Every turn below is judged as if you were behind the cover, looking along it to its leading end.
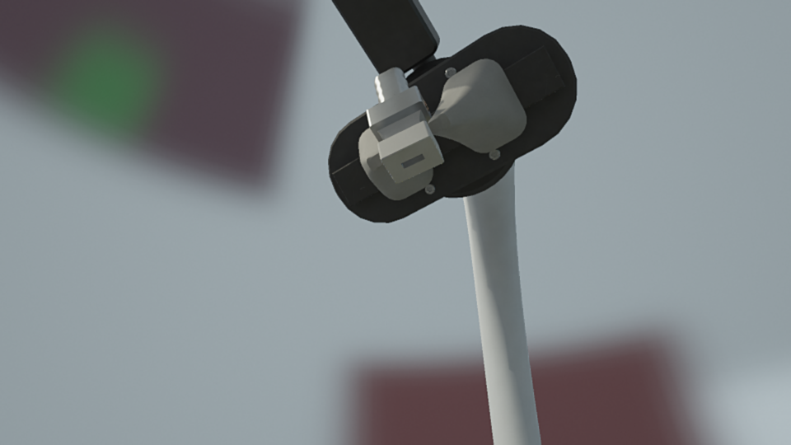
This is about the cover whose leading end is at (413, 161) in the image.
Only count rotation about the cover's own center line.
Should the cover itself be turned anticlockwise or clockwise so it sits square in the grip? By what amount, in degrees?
9° clockwise
